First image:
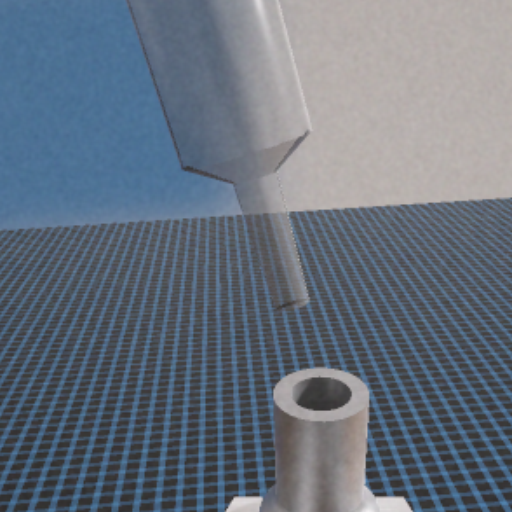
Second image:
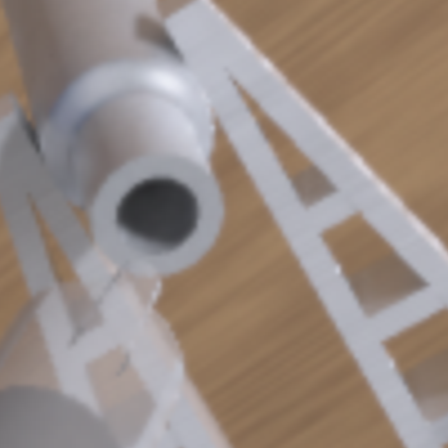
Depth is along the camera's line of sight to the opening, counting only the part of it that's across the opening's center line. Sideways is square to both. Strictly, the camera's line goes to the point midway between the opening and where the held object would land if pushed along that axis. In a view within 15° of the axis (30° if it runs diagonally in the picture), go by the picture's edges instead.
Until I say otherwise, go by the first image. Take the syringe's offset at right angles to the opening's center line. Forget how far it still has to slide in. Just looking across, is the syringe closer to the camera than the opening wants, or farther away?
farther away

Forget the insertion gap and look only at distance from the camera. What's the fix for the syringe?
Move it toward the camera.

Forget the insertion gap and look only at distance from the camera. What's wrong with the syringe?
Too far from the camera.

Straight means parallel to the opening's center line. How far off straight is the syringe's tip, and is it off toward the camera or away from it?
12°, toward the camera

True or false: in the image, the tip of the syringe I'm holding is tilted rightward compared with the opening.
True

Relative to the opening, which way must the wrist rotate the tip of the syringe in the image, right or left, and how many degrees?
Left, 16 degrees

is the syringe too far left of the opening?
yes
